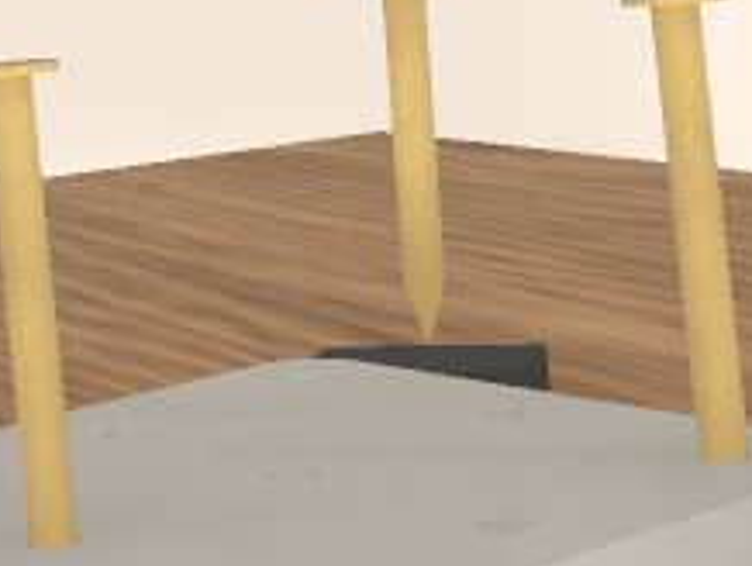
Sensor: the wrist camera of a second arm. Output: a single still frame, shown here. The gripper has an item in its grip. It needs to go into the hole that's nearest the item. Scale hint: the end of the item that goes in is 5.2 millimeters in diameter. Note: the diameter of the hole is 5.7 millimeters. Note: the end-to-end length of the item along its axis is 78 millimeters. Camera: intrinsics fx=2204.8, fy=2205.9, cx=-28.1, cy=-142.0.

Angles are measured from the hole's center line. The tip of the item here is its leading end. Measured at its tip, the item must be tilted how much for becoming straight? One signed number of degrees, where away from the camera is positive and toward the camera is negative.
-9°

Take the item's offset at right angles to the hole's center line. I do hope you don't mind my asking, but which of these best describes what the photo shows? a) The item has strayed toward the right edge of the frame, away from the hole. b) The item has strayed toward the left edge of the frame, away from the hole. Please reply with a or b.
b

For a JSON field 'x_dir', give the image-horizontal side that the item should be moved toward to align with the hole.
right

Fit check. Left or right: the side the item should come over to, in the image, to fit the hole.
Right

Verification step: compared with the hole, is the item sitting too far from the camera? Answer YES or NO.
YES

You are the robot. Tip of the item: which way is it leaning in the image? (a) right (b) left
b

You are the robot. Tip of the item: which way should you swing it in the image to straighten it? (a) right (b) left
a

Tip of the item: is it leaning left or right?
Left.
